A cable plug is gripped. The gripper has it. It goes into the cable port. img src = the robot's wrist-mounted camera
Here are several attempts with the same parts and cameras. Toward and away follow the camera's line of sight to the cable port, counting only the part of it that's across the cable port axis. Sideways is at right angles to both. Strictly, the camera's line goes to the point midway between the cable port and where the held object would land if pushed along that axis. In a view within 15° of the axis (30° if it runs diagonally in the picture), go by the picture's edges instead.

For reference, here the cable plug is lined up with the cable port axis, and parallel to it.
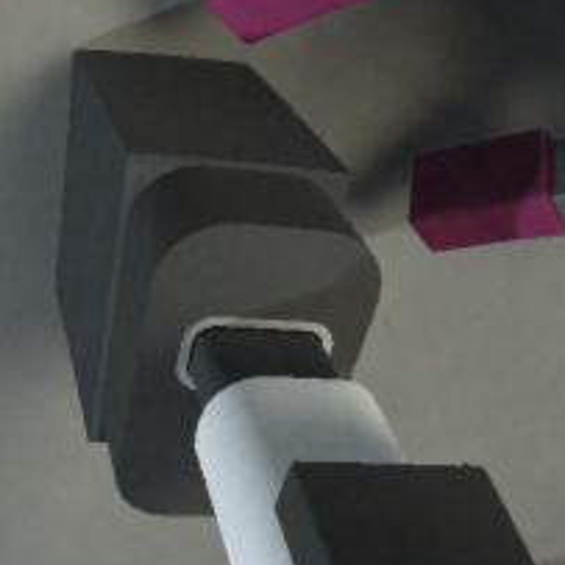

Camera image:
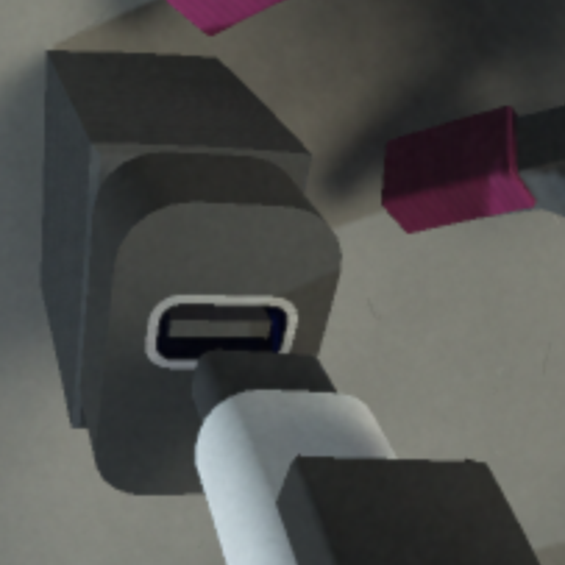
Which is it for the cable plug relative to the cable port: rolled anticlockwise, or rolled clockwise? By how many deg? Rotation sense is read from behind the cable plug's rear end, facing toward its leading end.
clockwise, 1 degree
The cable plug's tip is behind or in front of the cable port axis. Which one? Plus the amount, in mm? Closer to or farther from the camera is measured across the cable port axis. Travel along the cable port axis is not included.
behind, 4 mm
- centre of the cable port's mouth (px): (222, 332)
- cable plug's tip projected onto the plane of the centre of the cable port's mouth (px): (244, 353)
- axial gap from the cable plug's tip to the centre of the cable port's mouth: 5 mm

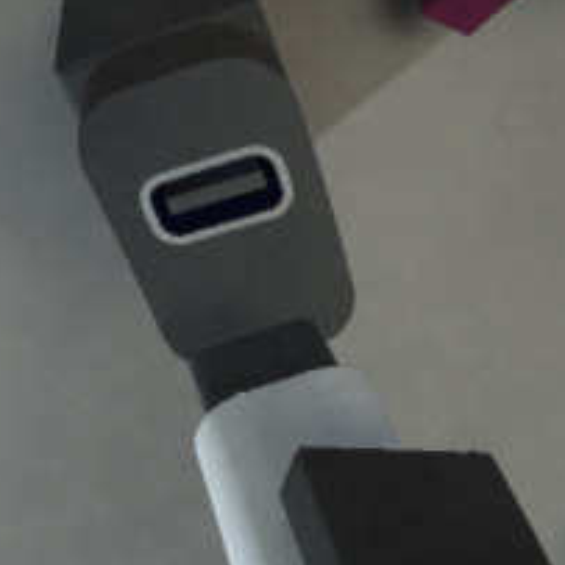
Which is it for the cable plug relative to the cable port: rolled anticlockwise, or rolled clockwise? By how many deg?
clockwise, 4 degrees
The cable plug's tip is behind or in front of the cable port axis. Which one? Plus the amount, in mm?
behind, 12 mm
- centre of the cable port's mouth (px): (217, 195)
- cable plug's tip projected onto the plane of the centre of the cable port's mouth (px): (240, 273)
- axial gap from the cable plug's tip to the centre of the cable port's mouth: 17 mm

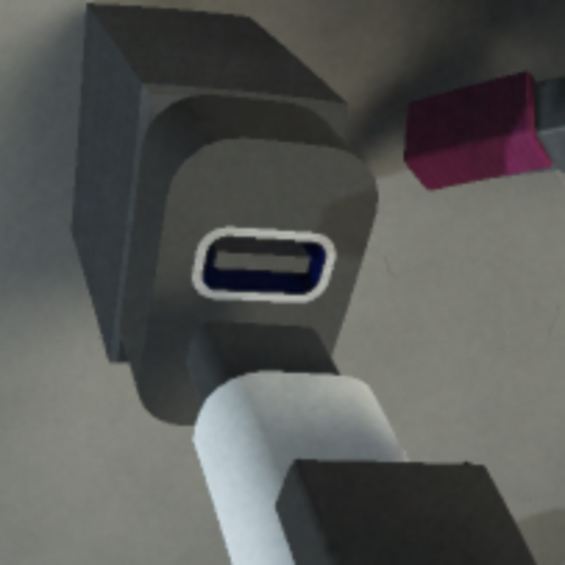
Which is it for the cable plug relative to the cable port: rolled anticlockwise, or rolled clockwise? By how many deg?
clockwise, 2 degrees
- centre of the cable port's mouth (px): (265, 265)
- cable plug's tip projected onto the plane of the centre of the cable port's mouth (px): (222, 285)
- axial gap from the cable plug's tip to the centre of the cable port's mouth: 13 mm

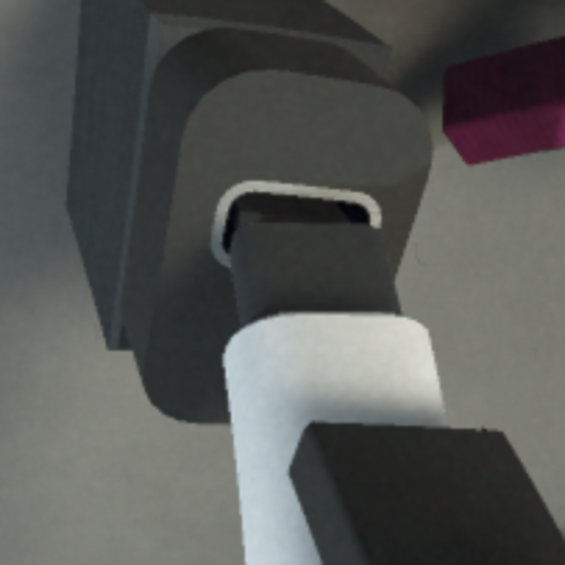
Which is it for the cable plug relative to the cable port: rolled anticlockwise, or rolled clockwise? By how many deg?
anticlockwise, 9 degrees
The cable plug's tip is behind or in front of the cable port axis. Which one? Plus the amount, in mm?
0 mm
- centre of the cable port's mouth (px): (297, 230)
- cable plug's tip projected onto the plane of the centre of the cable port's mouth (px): (298, 232)
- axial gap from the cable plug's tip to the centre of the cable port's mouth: 2 mm

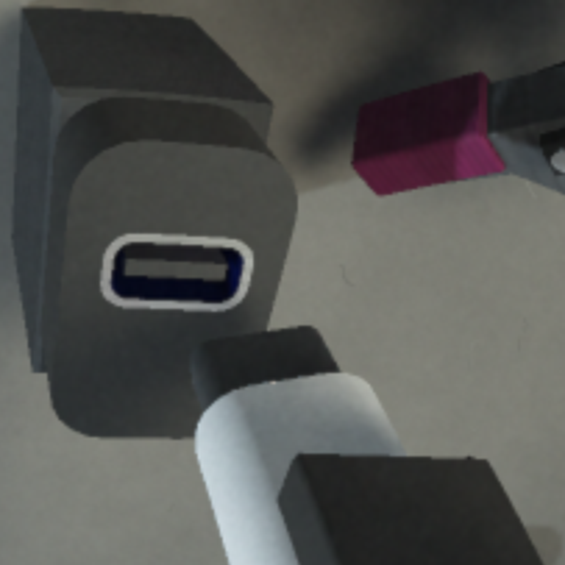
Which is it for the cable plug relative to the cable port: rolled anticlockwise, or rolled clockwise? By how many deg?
anticlockwise, 14 degrees
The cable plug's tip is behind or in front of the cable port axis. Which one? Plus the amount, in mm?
behind, 7 mm
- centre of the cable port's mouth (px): (177, 273)
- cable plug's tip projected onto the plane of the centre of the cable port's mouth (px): (231, 303)
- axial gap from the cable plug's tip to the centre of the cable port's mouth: 11 mm

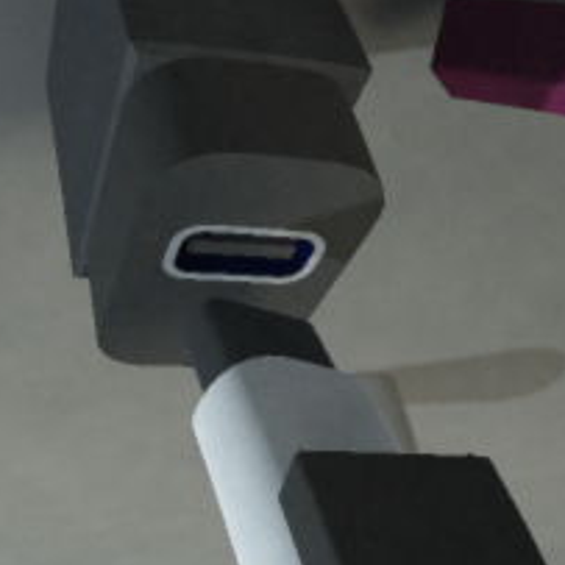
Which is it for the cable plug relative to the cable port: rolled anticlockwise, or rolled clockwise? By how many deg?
clockwise, 16 degrees
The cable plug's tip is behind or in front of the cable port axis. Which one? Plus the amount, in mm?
behind, 3 mm
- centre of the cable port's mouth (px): (244, 255)
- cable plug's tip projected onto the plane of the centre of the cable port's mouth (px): (235, 270)
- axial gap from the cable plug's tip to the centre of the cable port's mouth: 8 mm

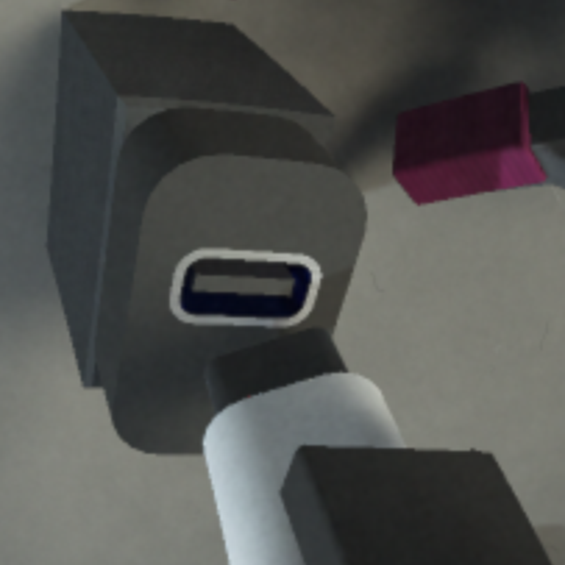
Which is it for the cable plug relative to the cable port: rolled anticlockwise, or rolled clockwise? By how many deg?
anticlockwise, 27 degrees
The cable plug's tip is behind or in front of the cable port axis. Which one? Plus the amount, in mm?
behind, 6 mm
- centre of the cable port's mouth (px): (246, 289)
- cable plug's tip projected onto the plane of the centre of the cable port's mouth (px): (252, 329)
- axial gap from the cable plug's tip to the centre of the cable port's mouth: 7 mm
